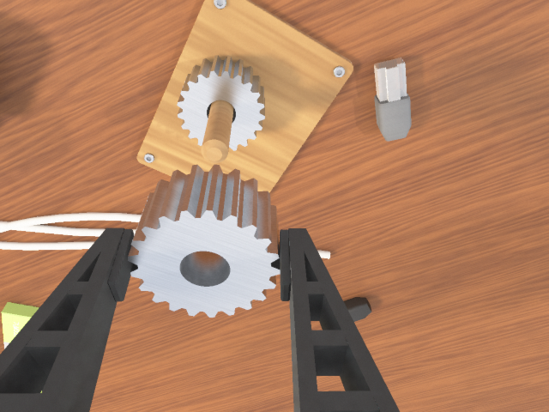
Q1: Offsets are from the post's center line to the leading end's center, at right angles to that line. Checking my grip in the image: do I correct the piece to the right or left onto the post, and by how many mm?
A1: Left, 2.6 mm
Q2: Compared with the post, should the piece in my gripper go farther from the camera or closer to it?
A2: It should go farther from the camera.
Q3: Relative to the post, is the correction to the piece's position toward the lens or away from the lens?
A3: Away from the lens
